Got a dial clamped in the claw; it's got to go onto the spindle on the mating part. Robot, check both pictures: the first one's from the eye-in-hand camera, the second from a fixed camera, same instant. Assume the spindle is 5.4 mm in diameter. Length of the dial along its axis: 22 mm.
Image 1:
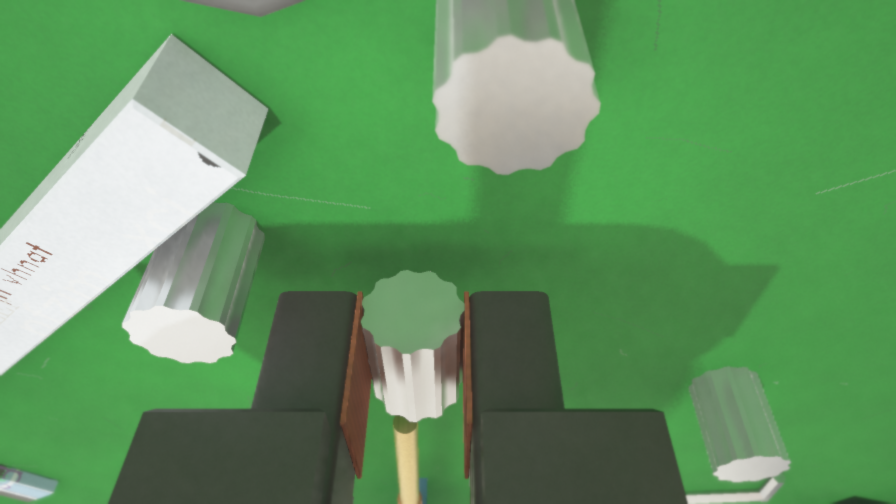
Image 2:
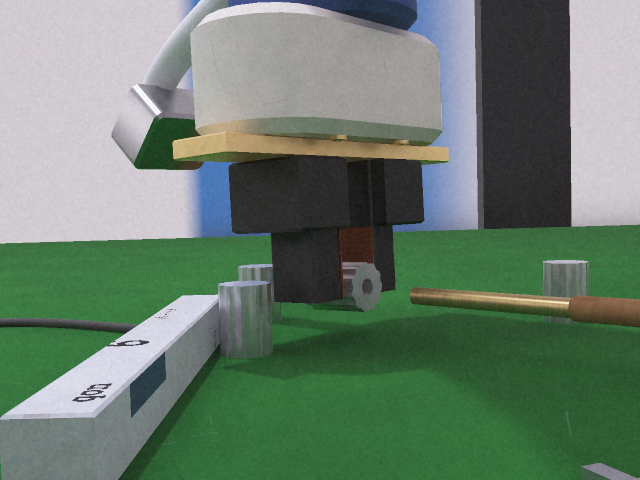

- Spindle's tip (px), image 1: (405, 422)
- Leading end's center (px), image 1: (418, 380)
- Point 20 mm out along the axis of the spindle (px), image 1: (402, 377)
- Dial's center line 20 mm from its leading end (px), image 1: (413, 317)
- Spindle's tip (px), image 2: (414, 295)
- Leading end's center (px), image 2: (367, 286)
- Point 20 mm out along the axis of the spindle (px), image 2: (364, 291)
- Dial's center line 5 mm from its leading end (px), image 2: (355, 286)
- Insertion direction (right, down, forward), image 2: [0.73, 0.02, -0.68]
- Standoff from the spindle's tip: 21 mm
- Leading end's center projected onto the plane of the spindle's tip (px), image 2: (420, 290)
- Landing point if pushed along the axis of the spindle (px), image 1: (418, 427)
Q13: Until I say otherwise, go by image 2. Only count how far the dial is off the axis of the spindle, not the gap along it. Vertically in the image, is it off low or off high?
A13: High
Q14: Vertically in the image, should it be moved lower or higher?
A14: Lower
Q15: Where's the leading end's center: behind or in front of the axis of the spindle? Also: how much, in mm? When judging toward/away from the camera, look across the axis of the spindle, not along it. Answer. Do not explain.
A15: Behind, 3 mm
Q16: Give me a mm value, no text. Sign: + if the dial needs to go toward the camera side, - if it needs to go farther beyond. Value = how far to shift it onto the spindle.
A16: 3
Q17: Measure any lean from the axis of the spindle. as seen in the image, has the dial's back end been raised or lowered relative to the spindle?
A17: it's been lowered.
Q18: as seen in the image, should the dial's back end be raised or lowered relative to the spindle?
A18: it should be raised.
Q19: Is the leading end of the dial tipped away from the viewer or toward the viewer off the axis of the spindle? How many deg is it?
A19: Away, 2°
